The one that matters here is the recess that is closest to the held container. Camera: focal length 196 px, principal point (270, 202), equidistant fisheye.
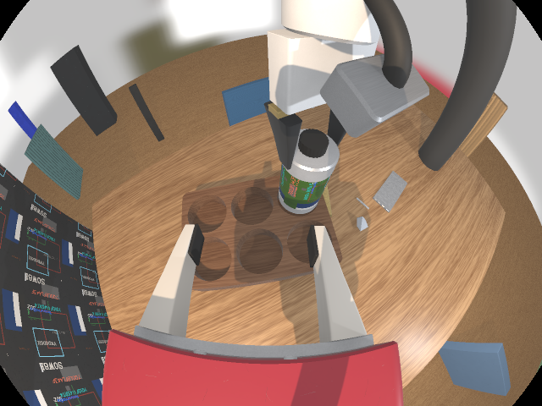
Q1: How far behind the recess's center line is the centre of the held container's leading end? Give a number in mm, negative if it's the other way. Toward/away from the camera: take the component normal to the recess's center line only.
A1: 0

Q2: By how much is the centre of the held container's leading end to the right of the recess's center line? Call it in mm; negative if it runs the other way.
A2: 1

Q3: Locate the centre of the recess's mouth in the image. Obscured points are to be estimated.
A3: (298, 196)

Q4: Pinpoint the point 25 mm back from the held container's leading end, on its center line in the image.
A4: (301, 187)

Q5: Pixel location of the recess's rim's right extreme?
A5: (318, 201)

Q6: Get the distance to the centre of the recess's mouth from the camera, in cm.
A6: 29.0 cm

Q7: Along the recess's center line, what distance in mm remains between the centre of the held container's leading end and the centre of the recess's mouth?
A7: Unclear from this far: roughly 0 to 8 mm. A closer look would settle it.

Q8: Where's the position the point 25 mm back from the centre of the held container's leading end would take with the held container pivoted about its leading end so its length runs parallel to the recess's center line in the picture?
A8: (300, 186)

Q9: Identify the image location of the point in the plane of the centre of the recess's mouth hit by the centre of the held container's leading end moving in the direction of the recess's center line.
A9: (298, 197)
